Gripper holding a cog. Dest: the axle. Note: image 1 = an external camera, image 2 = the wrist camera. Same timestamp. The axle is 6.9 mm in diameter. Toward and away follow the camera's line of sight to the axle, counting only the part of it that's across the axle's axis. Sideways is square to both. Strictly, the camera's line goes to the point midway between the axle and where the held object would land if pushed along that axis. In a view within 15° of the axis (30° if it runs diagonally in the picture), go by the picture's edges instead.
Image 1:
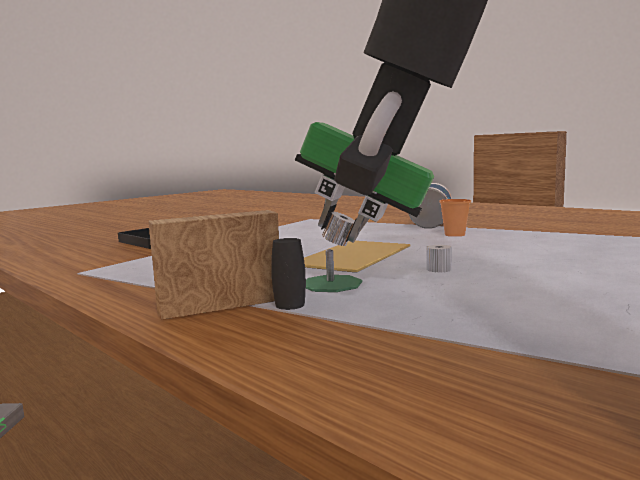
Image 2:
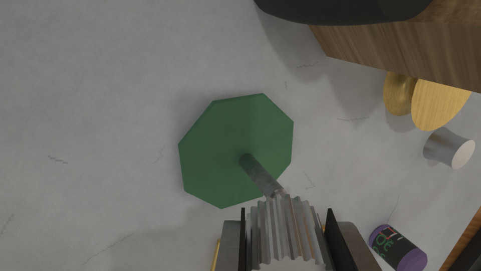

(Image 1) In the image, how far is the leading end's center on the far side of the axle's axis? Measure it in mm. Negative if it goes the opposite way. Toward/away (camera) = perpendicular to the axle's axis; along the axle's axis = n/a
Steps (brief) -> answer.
Image 1: leading end at (334, 239), axle at (329, 249)
Image 2: leading end at (281, 223), axle at (279, 198)
Let g be the gap along the axis, d the offset away from image 1's camera, and s the offset to the right in image 1
s ≈ 4.4 mm
In image 1 it looks 8.5 mm out along the axis: 0.98 g + 0.19 d = 8.5
In image 2 it looks 6.3 mm out along the axis: 0.76 g + 0.62 d - 0.21 s = 6.3
Solving: g = 8.4 mm, d = 1.3 mm
=> 1.3
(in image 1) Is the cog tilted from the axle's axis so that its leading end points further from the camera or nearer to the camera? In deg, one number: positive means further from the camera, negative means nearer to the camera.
7
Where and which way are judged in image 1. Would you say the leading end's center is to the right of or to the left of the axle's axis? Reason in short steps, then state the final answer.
Leading end at (334, 239), axle at (329, 249)
Gap along the axis ≈ 8.3 mm
Pushed straight on, it lands at (334, 249)
Its miss has a component of 5.0 px to the right
Scale that way ≈ 1.13 px/mm
Offset = 5.0 / 1.13 = 4.4 mm
=> Right
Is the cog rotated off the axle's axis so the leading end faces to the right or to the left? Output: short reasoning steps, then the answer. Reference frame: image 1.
Leading end at (334, 239)
20 mm back along its center line: (343, 219)
If it were straight, that would be at (333, 217)
The difference has a component of 9.6 px to the right
At about 1.15 px/mm, that's 9.6 / 1.15 = 8.3 mm
Its tail end leans asin(8.3 / 20) = 25° that way, so its leading end points to the left
=> Left
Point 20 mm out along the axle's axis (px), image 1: (328, 227)
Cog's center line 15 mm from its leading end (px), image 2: (287, 264)
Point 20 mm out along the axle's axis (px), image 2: (315, 239)
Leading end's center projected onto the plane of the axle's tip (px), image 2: (269, 207)
